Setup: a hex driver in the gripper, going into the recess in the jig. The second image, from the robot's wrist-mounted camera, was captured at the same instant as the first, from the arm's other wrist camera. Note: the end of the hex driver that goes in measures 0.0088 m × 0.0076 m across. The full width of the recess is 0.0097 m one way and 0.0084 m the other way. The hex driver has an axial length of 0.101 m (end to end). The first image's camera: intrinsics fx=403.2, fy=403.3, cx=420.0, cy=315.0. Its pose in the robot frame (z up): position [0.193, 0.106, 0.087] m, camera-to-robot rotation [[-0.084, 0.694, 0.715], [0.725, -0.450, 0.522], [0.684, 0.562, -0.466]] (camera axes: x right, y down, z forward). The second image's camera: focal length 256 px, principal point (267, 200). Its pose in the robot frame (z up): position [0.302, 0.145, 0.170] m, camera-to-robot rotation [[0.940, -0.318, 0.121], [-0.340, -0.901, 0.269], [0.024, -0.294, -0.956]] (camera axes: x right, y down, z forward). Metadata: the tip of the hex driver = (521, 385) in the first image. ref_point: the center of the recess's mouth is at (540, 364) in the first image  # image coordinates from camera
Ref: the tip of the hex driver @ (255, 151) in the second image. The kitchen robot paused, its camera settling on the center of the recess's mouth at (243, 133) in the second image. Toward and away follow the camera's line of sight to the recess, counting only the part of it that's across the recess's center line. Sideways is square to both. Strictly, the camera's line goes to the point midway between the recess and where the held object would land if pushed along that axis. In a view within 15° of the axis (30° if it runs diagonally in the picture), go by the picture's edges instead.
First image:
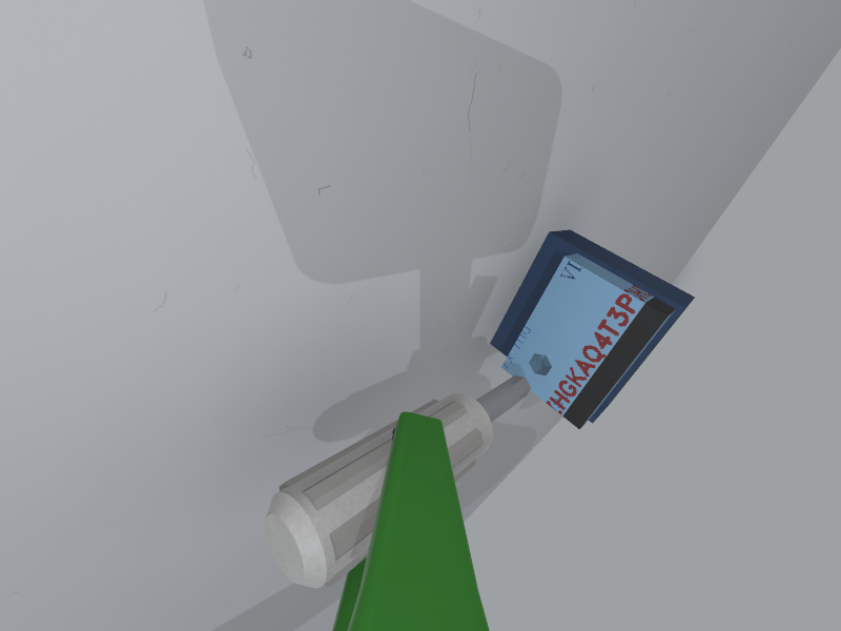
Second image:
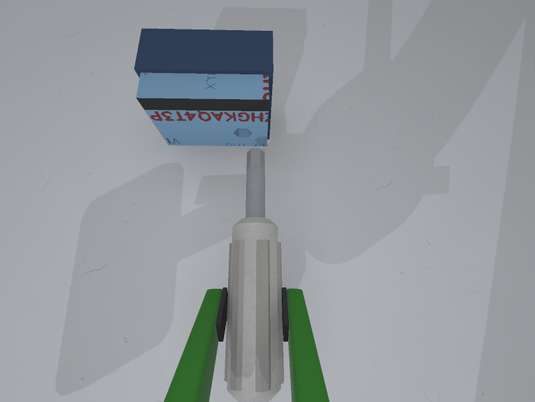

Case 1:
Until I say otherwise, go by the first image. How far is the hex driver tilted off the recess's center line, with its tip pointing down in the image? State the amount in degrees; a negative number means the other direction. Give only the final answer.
-0.3
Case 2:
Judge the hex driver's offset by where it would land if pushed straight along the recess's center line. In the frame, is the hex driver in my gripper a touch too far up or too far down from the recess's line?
down
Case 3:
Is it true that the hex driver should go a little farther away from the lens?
No
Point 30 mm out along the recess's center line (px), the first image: (501, 389)
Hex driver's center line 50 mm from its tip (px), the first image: (440, 440)
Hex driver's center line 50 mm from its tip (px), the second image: (255, 255)
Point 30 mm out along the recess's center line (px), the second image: (241, 189)
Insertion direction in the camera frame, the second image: [0.00, -0.96, 0.29]
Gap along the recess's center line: 10.4 mm
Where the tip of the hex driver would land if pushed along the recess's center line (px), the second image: (256, 132)
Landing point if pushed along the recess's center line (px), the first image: (533, 377)
